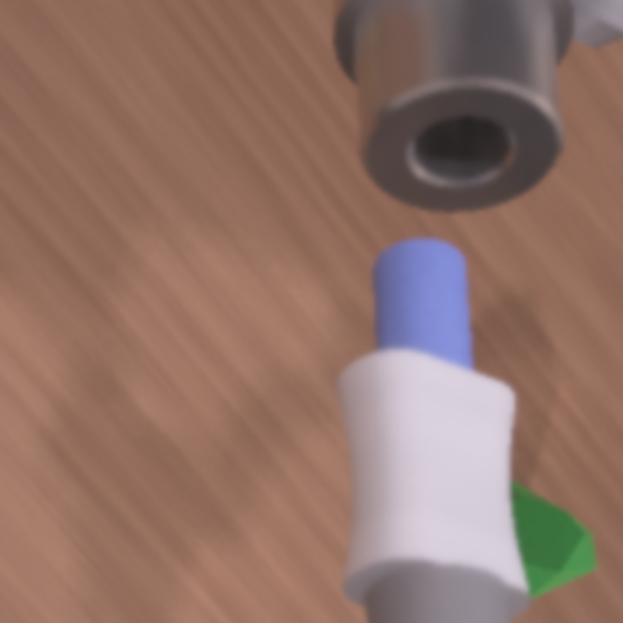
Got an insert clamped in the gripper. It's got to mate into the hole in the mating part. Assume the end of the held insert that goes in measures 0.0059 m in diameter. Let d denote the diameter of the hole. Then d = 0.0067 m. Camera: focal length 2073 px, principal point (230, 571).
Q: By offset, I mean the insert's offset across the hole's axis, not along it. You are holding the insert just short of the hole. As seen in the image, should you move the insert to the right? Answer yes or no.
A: Yes
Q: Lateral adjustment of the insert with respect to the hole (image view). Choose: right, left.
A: Right
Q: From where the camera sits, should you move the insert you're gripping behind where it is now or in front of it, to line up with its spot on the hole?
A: Behind
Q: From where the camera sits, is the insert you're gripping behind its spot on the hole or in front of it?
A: In front
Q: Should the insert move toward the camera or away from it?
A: away
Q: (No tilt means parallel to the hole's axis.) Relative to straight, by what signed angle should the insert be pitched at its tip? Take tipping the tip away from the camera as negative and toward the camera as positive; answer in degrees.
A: -2°
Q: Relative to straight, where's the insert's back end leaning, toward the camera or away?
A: It's leaning away from the camera.
